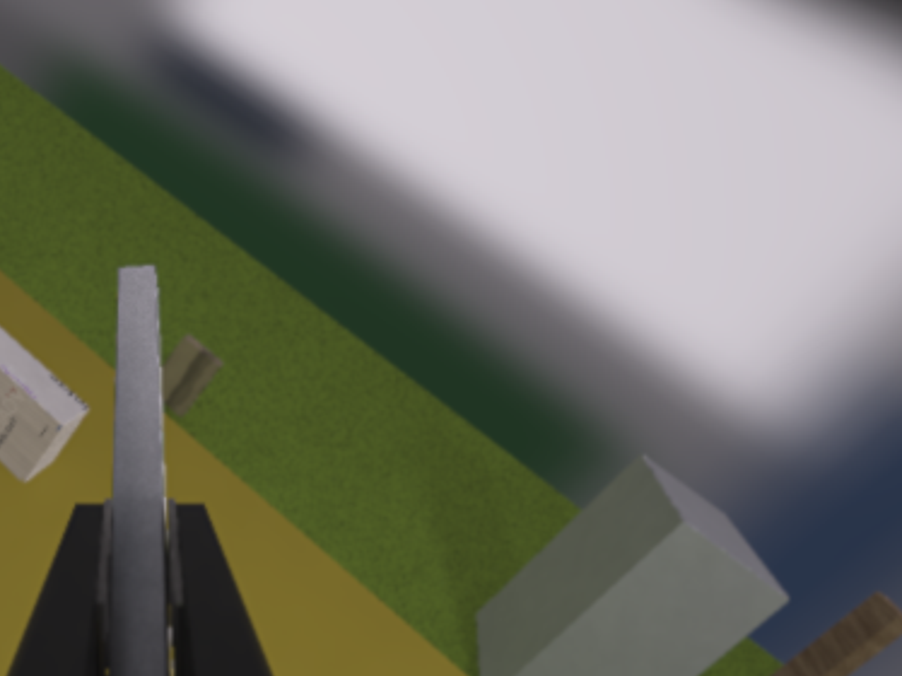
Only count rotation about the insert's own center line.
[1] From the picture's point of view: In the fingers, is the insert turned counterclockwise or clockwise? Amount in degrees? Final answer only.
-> counterclockwise, 4°
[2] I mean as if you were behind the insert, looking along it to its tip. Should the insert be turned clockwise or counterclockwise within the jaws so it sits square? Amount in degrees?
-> clockwise, 4°
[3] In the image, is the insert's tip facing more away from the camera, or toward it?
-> away
